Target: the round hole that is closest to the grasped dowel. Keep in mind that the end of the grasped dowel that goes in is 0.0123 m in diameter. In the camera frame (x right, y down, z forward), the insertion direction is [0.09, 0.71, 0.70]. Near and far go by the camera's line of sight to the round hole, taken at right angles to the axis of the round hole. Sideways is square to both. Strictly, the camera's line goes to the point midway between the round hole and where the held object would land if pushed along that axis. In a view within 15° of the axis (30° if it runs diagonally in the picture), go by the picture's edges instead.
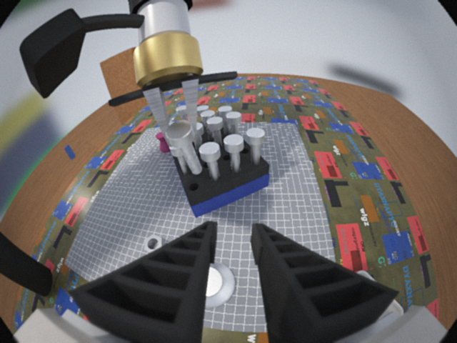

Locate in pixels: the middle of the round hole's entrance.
(193, 186)

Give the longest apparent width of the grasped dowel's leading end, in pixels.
11 px

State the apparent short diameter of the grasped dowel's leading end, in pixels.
9 px

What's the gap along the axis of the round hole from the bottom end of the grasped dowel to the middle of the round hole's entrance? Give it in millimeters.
32.4 mm

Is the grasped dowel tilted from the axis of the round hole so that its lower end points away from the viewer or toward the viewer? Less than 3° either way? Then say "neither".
Away

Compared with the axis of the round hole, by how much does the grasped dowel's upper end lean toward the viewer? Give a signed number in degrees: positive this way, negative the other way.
14

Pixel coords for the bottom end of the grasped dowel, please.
(196, 169)

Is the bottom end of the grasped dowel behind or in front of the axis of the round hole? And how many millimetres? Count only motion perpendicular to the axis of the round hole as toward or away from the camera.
In front, 7.4 mm

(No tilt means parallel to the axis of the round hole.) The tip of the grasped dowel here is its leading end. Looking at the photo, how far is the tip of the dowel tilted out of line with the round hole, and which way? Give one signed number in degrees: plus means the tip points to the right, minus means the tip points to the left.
5°

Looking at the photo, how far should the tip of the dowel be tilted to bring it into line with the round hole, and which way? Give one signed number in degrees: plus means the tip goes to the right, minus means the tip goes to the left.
-5°

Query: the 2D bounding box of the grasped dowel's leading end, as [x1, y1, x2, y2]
[191, 165, 202, 174]

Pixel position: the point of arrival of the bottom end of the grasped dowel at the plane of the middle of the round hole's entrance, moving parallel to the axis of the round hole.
(202, 188)

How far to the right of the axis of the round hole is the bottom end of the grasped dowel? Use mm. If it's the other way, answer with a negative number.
10.2

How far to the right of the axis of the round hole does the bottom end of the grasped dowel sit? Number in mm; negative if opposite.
10.2

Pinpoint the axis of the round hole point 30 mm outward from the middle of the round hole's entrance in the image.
(187, 169)
